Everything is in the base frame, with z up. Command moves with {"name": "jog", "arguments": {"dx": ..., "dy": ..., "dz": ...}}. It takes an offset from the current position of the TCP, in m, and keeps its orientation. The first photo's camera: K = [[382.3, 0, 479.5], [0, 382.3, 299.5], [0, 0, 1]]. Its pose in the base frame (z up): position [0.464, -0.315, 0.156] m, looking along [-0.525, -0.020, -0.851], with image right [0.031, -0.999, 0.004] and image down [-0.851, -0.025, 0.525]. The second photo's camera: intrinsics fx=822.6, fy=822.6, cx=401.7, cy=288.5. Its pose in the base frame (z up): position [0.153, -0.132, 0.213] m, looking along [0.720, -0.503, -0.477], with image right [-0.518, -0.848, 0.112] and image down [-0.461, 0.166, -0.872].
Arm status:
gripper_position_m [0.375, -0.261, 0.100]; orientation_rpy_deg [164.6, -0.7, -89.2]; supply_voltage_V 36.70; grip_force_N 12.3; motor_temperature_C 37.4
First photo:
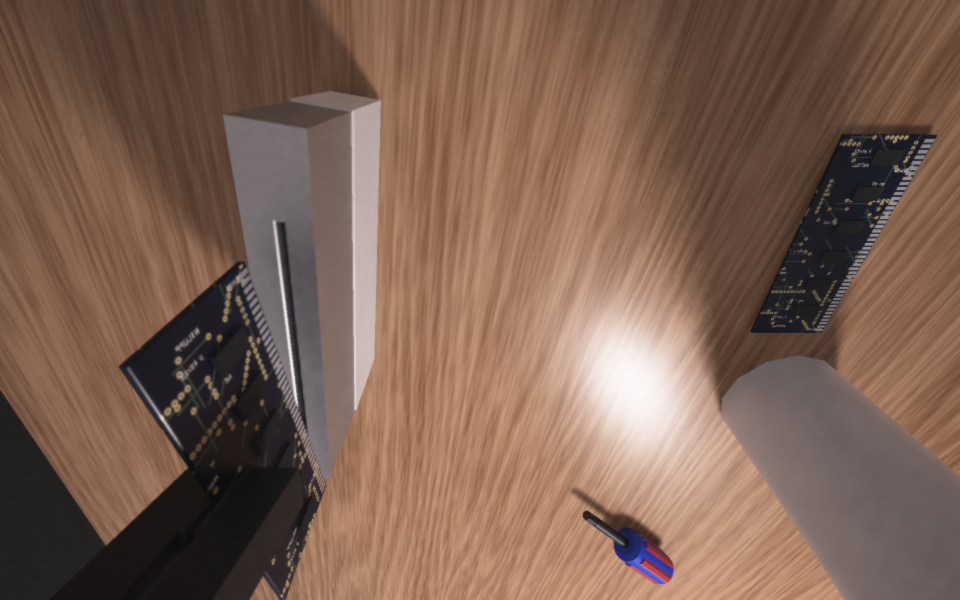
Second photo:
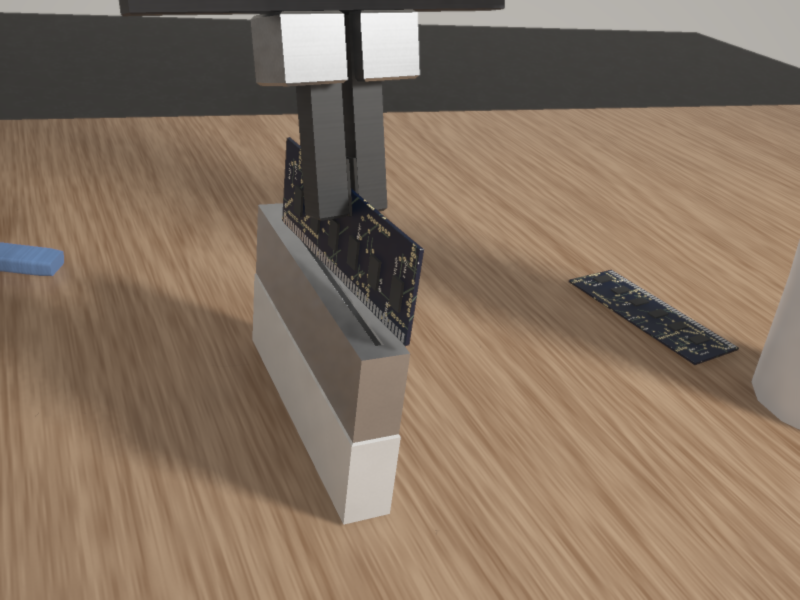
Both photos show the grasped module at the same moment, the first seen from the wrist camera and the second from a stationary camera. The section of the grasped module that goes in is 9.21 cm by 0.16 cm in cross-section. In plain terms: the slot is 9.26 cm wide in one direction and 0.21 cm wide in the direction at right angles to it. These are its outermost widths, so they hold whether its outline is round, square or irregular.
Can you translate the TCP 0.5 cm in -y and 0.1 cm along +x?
{"name": "jog", "arguments": {"dx": 0.001, "dy": -0.005, "dz": 0.000}}
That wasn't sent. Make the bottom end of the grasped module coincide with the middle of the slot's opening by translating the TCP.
{"name": "jog", "arguments": {"dx": 0.008, "dy": -0.001, "dz": -0.004}}
